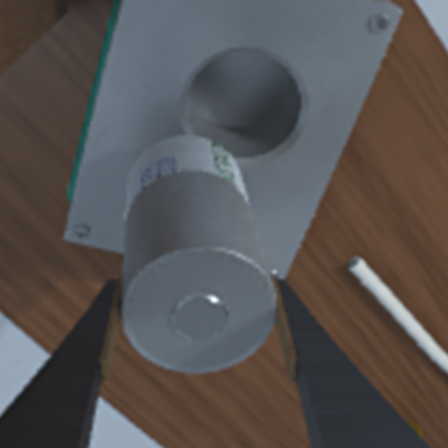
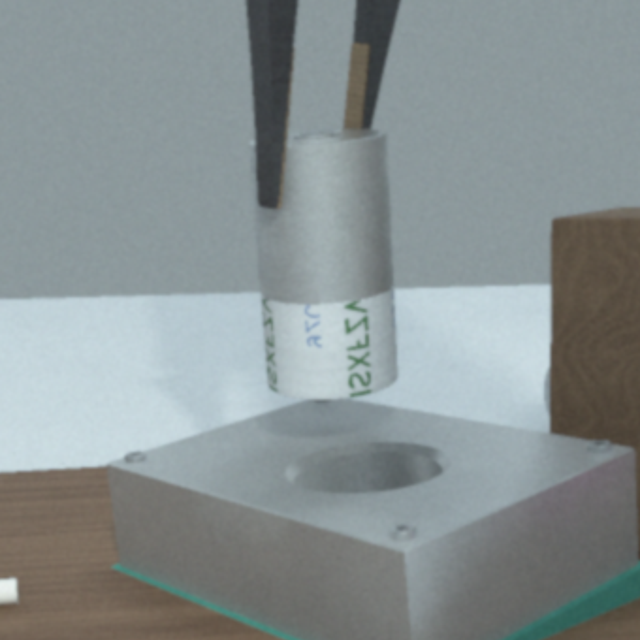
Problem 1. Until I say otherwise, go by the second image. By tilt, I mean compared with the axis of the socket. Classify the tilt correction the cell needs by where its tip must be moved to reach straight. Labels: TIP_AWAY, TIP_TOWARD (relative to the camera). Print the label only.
TIP_TOWARD
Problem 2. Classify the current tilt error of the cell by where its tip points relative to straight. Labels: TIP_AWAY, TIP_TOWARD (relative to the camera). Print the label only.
TIP_AWAY
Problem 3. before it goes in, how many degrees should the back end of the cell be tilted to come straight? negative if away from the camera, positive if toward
-3.8°
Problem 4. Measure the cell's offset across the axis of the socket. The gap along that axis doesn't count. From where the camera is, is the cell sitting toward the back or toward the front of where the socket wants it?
back
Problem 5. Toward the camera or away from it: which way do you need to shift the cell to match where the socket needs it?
Toward
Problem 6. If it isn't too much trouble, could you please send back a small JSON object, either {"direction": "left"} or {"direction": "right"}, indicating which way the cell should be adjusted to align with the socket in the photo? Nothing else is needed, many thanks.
{"direction": "right"}
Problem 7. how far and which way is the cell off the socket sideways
6.5 mm left
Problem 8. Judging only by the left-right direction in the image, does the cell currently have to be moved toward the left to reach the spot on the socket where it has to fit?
No
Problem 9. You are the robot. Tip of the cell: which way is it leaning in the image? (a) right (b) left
b
